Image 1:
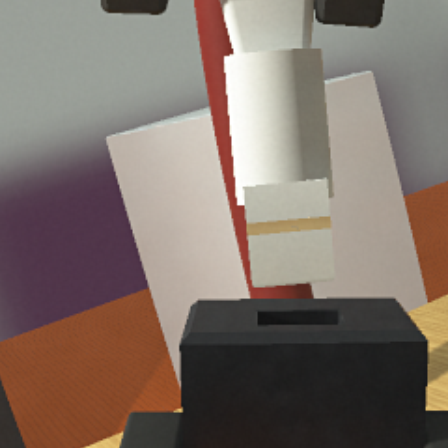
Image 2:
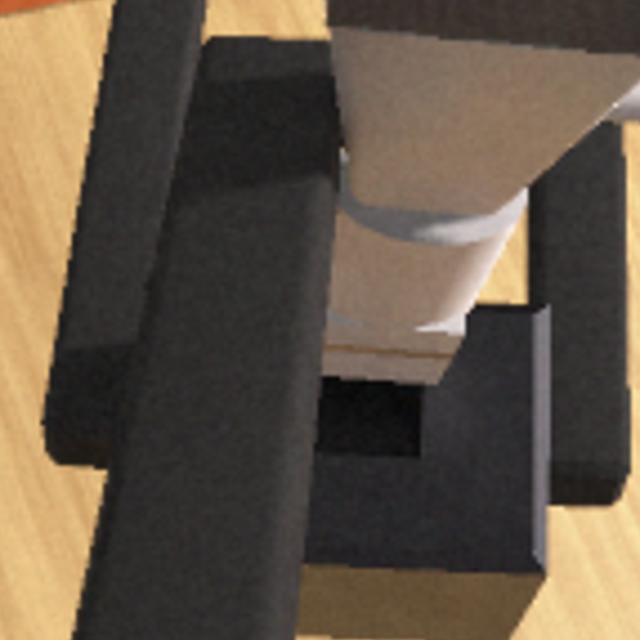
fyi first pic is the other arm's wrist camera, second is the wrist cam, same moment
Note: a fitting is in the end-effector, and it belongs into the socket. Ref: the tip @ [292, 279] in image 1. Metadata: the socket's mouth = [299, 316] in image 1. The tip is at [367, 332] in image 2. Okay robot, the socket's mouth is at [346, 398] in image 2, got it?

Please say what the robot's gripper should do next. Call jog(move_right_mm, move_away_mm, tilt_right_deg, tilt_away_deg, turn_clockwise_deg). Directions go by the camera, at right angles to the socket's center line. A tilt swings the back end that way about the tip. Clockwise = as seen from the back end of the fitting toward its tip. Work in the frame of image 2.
jog(-1.0, -4.1, -5, 1, 0)
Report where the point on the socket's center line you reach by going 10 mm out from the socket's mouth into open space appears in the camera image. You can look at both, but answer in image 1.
[299, 254]
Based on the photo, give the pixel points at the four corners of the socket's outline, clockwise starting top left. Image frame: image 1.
[257, 310], [338, 309], [344, 323], [257, 325]
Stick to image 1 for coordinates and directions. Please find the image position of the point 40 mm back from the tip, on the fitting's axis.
[269, 14]
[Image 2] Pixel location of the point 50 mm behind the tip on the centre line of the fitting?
[466, 97]
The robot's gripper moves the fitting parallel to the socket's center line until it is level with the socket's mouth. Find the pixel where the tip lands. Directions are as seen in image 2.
[363, 357]
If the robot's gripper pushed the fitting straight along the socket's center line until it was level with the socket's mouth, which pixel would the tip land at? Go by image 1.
[292, 323]
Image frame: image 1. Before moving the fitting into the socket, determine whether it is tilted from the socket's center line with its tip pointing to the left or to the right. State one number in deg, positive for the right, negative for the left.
+5
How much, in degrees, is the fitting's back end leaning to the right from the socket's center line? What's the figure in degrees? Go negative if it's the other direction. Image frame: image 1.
-5
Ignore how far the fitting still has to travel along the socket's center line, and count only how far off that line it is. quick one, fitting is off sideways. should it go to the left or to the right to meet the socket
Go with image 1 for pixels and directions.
to the right
